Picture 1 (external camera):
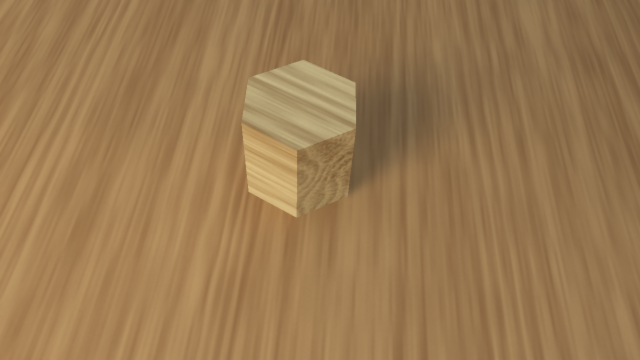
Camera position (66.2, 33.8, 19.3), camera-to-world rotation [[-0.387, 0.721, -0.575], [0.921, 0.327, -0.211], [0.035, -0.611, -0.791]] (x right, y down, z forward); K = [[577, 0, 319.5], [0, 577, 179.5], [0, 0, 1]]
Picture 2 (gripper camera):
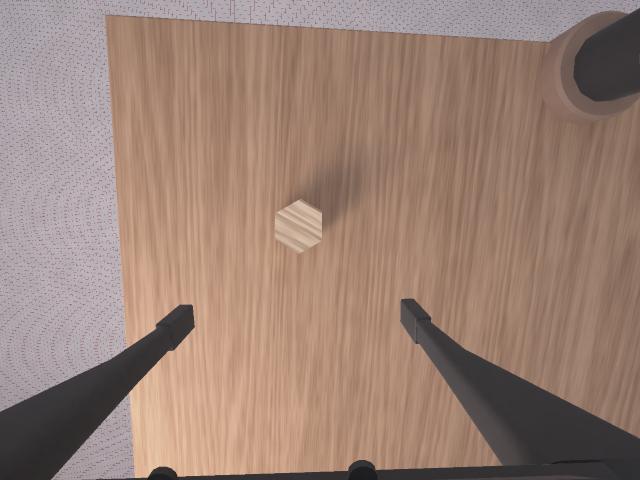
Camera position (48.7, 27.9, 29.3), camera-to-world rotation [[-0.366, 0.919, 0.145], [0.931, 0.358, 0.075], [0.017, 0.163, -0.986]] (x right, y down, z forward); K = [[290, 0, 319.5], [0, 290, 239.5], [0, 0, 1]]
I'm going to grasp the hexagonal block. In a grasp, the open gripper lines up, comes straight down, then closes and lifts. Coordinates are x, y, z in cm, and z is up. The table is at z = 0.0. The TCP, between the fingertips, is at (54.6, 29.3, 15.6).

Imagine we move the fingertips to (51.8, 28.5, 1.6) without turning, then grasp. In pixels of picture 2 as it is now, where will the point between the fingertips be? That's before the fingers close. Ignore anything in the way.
(309, 223)

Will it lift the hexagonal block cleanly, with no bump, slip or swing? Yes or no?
Yes
